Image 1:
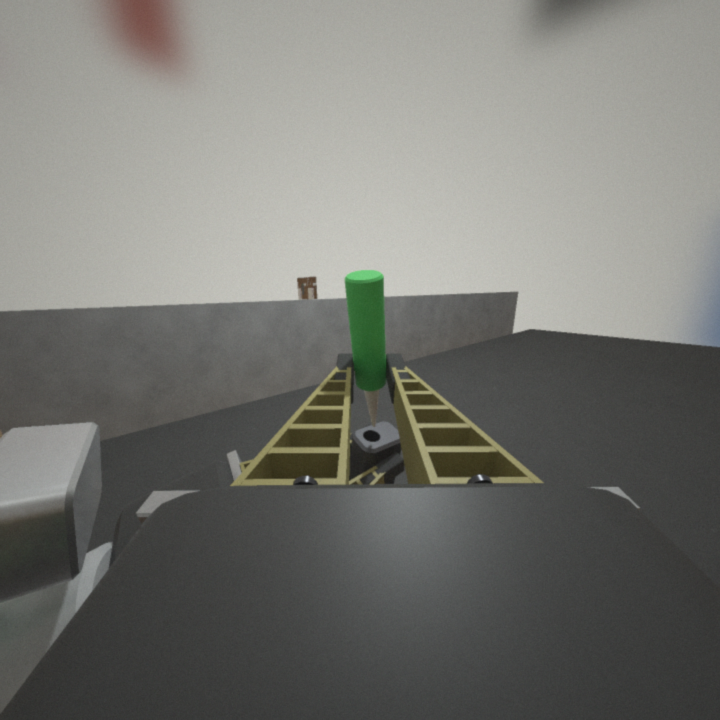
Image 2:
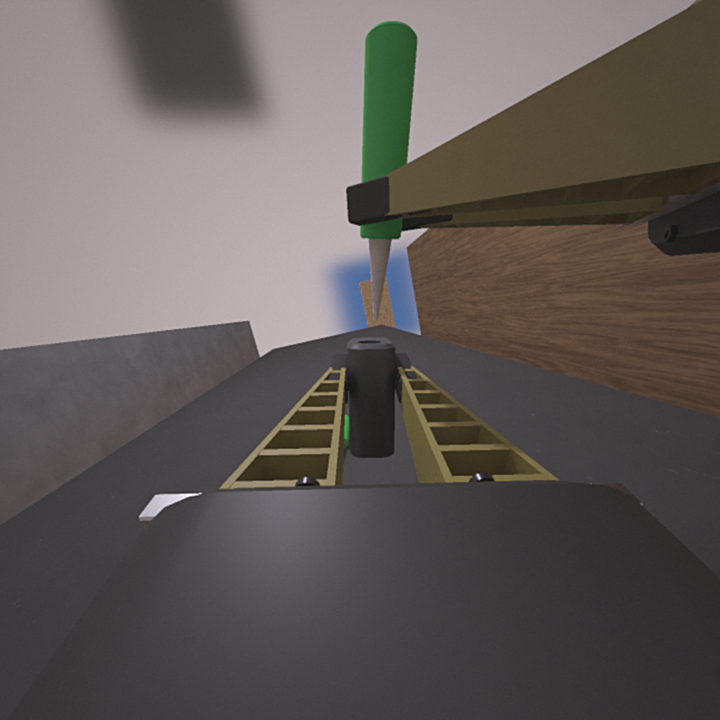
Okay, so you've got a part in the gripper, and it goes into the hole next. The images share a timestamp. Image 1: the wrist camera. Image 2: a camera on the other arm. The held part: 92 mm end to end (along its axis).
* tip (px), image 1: (373, 425)
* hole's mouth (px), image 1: (371, 435)
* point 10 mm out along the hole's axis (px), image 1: (373, 423)
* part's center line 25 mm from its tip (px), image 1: (371, 395)
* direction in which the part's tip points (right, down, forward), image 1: [0.08, 0.83, 0.55]
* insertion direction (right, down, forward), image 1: [-0.10, 0.91, 0.41]
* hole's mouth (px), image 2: (369, 342)
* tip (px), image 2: (375, 319)
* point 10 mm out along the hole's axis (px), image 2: (369, 321)
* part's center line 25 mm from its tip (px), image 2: (378, 262)
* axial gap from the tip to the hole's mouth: 11 mm
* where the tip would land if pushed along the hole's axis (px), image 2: (375, 342)
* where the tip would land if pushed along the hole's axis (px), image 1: (371, 439)

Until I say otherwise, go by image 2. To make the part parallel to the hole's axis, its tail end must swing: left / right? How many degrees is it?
3° left

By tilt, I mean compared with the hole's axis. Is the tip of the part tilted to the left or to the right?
The tip is tilted to the left.

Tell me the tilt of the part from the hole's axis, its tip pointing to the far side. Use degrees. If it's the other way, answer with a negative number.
14

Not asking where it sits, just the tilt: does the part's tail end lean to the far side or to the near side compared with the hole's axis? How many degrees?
14° to the near side

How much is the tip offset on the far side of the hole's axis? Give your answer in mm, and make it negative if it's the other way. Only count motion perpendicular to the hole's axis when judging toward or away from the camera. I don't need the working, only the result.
-2

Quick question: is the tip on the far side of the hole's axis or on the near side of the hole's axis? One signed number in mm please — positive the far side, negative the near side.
-2

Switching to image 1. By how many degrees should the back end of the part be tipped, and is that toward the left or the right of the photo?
9°, toward the right.

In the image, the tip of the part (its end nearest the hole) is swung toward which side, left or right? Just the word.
right
